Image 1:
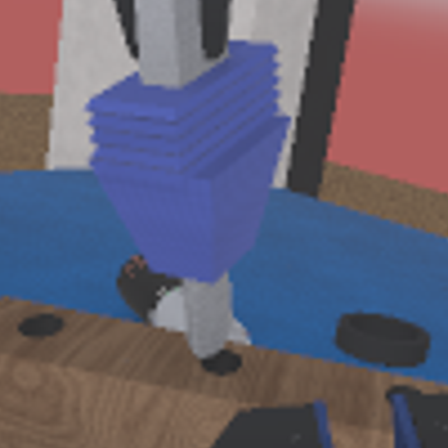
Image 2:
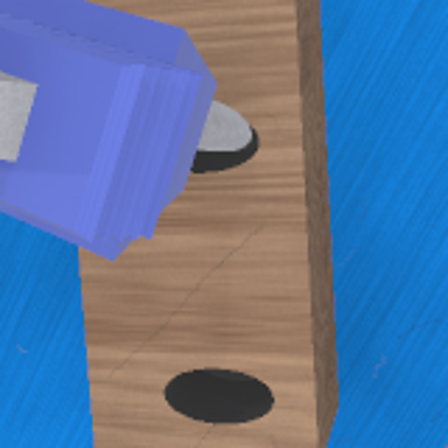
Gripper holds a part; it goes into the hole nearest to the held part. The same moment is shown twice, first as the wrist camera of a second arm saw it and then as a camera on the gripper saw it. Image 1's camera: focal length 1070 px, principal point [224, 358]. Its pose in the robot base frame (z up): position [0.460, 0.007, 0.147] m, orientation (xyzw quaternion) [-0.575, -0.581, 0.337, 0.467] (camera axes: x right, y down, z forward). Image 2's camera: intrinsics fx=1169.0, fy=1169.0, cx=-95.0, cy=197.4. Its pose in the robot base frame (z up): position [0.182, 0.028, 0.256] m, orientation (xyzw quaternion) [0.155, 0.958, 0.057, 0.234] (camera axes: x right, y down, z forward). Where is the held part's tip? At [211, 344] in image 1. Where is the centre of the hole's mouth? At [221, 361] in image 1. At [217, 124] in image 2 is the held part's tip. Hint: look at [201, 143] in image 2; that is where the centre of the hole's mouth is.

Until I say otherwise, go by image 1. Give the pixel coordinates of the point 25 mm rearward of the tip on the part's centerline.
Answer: [202, 250]
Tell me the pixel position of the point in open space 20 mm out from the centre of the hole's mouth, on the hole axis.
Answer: [235, 280]
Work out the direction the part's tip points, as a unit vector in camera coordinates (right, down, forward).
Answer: [0.07, 0.83, 0.55]
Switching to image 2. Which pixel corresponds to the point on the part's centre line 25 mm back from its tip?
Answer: [138, 116]
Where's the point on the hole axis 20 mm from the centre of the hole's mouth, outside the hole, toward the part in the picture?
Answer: [174, 162]
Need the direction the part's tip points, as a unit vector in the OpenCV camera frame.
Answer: [0.66, 0.00, 0.75]
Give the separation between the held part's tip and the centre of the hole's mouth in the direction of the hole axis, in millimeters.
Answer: 2.5
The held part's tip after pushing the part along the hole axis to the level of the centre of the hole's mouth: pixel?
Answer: [220, 122]
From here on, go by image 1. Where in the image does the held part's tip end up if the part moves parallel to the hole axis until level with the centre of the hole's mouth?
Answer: [209, 354]
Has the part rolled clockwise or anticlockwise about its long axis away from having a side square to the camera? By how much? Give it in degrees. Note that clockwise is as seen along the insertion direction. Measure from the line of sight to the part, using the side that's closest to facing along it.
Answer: Unclear from this view: probably between 42° clockwise and 11° clockwise. A closer look or another angle would help.
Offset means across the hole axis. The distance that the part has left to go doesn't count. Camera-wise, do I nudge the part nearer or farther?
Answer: nearer
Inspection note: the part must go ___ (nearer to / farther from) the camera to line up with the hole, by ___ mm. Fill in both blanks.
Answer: Nearer to, 3.6 mm
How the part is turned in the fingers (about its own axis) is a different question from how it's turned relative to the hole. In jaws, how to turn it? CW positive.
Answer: -19°
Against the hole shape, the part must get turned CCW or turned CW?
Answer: CCW
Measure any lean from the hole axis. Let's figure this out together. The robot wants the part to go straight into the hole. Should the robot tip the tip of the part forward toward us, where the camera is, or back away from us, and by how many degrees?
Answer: Forward toward us, 14 degrees.
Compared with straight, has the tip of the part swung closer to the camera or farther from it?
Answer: farther
